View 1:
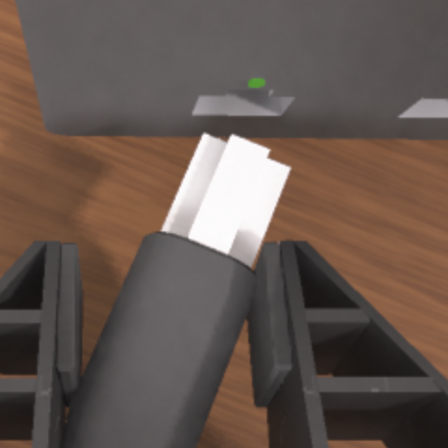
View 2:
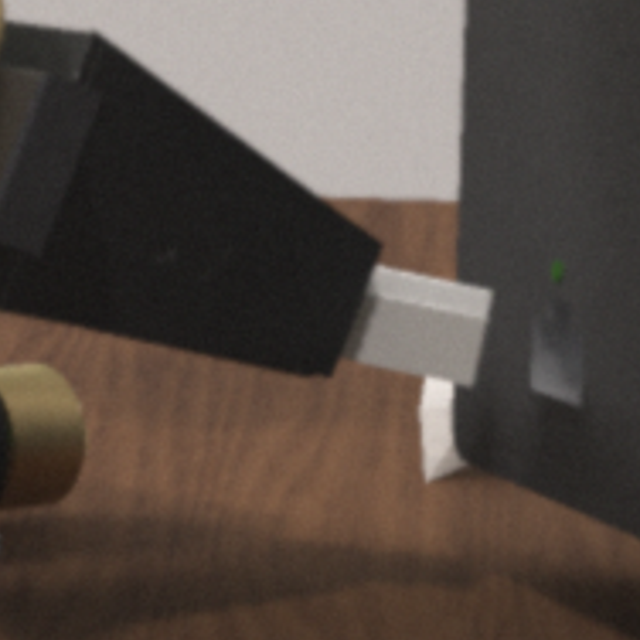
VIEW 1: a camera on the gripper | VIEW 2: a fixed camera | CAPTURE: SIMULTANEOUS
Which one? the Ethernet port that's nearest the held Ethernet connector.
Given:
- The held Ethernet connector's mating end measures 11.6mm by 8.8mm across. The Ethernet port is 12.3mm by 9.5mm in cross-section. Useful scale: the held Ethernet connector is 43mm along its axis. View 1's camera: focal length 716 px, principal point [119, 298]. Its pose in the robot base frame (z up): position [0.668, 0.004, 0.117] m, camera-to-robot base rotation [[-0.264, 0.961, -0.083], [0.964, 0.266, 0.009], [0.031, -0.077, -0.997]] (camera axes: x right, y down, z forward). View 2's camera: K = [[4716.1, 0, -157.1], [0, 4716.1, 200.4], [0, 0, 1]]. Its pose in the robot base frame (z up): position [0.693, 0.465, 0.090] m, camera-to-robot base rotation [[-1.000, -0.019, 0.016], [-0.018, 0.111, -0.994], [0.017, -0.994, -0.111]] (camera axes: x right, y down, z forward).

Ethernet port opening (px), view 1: [241, 106]
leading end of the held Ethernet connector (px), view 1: [242, 160]
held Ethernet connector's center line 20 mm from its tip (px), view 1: [185, 297]
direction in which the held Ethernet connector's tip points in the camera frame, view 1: [0.39, -0.88, 0.26]
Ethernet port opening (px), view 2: [556, 360]
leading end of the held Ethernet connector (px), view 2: [481, 349]
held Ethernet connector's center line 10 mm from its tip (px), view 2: [379, 326]
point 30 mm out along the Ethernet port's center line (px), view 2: [262, 366]
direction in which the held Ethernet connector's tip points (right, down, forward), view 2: [0.97, 0.21, -0.14]
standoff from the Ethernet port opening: 8 mm
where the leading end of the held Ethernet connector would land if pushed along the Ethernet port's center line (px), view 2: [556, 347]
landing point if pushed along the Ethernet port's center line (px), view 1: [241, 103]

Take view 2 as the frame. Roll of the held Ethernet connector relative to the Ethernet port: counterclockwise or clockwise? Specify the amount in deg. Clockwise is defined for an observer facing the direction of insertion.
counterclockwise, 2 degrees

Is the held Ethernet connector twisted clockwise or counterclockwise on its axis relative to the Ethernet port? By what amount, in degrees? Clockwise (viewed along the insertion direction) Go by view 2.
counterclockwise, 2 degrees

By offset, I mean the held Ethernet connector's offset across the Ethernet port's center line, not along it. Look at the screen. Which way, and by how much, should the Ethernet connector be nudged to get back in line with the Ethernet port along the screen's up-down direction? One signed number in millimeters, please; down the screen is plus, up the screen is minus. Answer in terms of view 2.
+1 mm

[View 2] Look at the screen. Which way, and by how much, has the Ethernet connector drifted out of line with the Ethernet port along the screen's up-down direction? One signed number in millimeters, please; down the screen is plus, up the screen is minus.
-1 mm

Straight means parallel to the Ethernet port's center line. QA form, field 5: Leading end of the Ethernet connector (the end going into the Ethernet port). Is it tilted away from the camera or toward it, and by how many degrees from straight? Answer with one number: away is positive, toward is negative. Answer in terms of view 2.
-22°

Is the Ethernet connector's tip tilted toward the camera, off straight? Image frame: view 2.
Yes.

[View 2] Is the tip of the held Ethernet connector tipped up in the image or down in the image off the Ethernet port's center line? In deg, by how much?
down, 14 degrees

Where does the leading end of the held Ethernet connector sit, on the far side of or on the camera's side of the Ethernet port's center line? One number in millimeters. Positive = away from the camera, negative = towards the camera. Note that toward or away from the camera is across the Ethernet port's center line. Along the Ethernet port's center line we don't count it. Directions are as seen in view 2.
0
